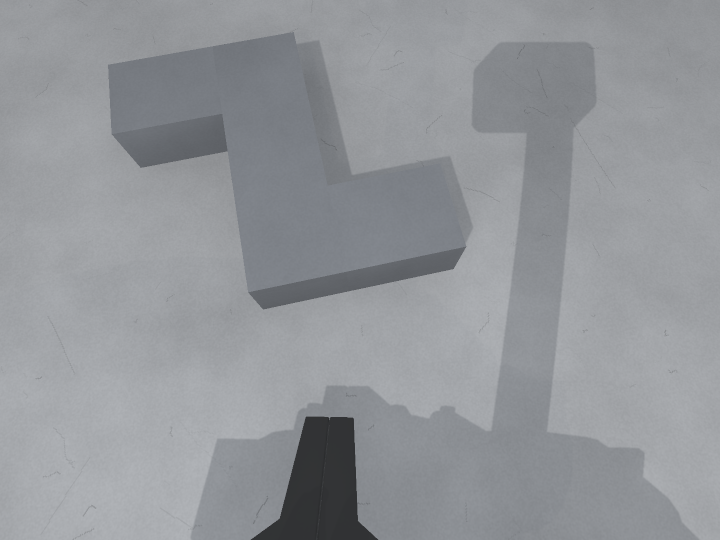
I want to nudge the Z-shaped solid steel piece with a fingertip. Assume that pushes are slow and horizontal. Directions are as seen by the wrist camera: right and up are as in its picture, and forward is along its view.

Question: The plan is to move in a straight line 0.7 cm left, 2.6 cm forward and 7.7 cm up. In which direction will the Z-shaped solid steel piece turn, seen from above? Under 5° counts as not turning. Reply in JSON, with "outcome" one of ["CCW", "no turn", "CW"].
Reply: {"outcome": "CCW"}

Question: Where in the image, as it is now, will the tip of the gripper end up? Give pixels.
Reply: (315, 181)

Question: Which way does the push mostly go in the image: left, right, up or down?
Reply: up
